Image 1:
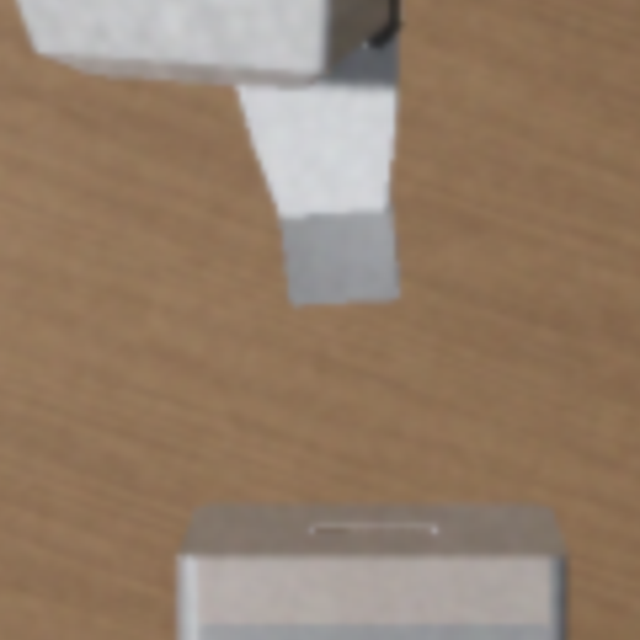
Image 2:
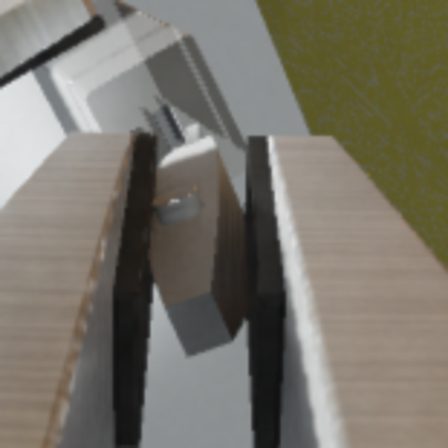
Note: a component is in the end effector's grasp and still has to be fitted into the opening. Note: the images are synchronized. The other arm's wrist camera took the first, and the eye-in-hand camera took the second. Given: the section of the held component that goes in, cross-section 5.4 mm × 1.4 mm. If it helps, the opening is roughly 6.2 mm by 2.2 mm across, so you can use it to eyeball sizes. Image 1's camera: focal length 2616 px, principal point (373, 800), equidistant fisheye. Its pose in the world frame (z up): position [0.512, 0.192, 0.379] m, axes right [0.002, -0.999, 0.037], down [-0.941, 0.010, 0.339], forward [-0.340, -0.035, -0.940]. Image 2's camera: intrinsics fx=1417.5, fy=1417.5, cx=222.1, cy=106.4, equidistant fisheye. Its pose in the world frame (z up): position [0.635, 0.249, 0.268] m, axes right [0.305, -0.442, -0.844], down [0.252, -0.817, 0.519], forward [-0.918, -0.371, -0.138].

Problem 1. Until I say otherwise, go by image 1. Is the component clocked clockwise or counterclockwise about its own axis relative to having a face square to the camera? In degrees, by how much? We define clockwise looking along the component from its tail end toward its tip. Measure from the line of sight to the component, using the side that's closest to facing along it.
6° clockwise
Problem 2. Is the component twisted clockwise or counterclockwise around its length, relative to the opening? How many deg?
4° clockwise
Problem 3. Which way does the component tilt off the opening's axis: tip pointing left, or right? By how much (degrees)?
5° right
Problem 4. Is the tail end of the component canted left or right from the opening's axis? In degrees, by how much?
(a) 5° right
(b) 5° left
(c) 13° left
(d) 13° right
b
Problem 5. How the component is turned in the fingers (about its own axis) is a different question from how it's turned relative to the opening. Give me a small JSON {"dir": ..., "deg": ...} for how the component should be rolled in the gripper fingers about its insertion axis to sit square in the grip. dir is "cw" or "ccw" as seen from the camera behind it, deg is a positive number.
{"dir": "cw", "deg": 23}
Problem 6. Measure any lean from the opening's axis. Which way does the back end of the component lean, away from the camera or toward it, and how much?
Toward the camera, 20 degrees.
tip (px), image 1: (345, 296)
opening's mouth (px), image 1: (373, 529)
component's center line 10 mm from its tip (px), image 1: (326, 109)
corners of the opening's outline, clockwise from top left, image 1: (312, 525), (434, 525), (435, 533), (311, 533)
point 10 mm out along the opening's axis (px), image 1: (373, 331)
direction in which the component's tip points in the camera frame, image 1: [0.09, 0.80, 0.59]
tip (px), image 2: (201, 146)
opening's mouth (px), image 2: (171, 131)
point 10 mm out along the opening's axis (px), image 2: (200, 152)
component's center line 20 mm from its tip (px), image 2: (200, 215)
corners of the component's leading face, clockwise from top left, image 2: (186, 126), (198, 122), (216, 165), (204, 169)
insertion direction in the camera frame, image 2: [-0.36, -0.22, 0.91]
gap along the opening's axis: 11.7 mm
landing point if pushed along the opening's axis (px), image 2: (167, 121)
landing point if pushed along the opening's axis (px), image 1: (346, 529)
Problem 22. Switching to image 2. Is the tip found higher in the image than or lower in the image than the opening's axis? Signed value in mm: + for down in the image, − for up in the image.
-1.3
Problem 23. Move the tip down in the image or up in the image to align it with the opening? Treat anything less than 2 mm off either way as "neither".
neither
